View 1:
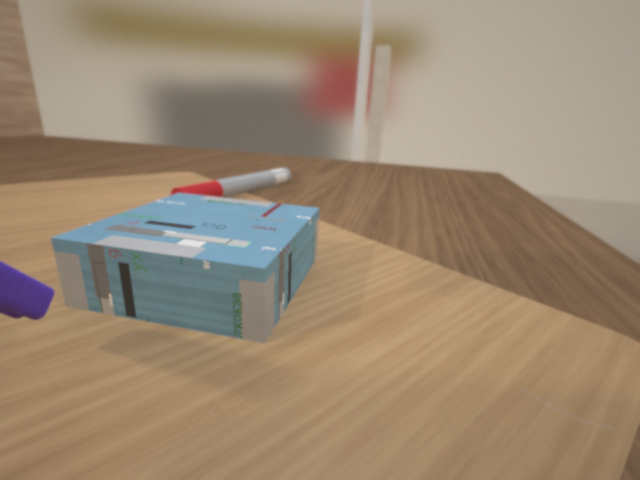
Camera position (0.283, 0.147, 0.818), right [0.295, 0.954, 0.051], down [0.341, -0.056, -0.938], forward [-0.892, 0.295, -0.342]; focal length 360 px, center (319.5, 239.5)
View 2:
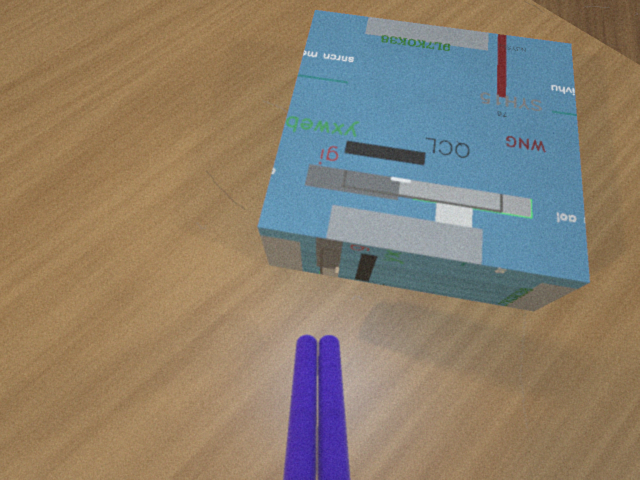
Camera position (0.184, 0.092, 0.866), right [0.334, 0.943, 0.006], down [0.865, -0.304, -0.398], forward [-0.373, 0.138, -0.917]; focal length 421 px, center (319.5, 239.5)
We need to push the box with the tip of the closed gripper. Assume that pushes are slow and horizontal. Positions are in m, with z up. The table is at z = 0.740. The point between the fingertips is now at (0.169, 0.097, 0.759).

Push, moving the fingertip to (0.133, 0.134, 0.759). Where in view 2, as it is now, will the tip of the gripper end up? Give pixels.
(398, 189)

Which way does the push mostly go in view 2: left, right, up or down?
up

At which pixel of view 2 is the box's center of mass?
(420, 154)

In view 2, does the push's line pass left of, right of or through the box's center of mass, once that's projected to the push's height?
Through it

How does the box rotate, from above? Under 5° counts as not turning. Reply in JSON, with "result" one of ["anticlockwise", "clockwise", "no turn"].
{"result": "no turn"}

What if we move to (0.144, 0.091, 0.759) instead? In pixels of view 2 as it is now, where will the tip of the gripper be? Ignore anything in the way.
(266, 270)

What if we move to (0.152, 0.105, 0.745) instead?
(321, 294)
